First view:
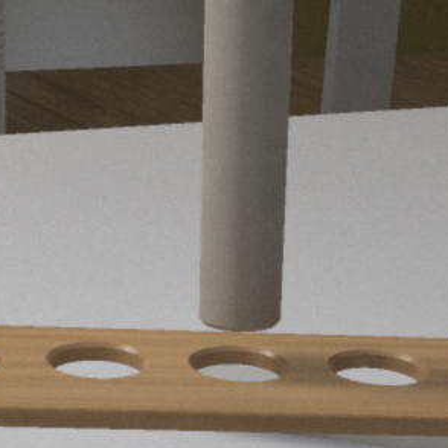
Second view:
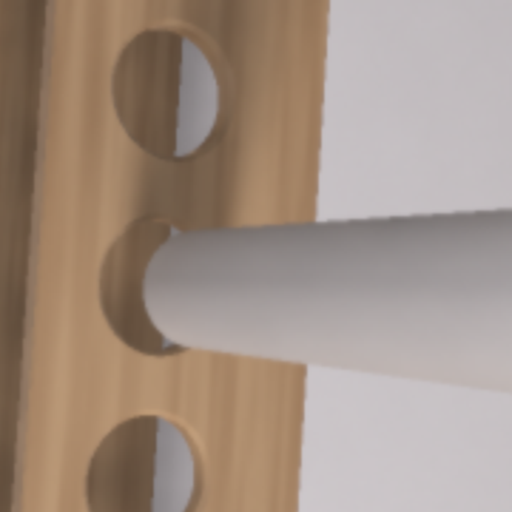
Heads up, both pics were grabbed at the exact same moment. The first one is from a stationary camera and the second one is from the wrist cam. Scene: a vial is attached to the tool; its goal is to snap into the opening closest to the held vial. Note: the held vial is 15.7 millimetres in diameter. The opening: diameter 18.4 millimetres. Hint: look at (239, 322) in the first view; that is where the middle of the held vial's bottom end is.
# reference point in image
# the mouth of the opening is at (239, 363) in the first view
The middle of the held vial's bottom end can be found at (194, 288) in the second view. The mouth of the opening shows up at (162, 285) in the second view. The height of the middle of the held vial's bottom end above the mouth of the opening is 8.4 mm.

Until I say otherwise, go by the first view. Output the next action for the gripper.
Tilt the vial's rear end 2° to the right and 4° toward the viewer, pivoting on its tip. Then push it straight in.
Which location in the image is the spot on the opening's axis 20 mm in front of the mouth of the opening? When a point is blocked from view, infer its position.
(246, 262)
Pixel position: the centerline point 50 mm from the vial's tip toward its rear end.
(247, 48)
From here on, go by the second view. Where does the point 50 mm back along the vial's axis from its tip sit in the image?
(413, 297)
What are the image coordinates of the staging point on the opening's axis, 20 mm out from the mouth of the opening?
(237, 283)
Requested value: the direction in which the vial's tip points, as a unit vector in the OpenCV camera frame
[-0.40, -0.03, 0.91]
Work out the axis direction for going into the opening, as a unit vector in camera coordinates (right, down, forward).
[-0.47, -0.01, 0.88]
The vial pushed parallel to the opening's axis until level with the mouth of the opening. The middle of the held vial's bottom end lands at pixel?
(165, 289)
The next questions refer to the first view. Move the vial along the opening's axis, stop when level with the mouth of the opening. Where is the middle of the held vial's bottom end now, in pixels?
(236, 364)
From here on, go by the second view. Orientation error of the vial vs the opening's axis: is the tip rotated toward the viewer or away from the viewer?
Away
